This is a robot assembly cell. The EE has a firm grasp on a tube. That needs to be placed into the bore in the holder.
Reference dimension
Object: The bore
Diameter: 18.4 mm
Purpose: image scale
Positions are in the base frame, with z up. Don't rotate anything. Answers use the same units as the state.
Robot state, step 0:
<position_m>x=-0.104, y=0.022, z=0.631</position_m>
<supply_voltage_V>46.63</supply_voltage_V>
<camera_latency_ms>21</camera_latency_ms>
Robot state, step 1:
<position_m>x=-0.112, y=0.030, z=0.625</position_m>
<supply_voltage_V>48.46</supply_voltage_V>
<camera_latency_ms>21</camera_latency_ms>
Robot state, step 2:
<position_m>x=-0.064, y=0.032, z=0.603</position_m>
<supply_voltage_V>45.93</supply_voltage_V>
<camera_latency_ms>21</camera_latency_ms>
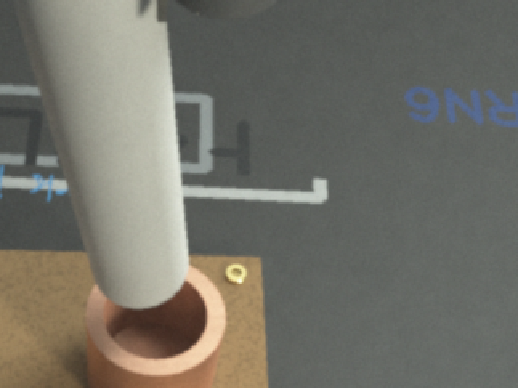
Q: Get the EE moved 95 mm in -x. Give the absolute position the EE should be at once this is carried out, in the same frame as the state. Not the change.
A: x=-0.159, y=0.032, z=0.603

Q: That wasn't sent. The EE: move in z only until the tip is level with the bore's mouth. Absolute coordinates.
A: x=-0.064, y=0.032, z=0.590

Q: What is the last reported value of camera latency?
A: 21 ms
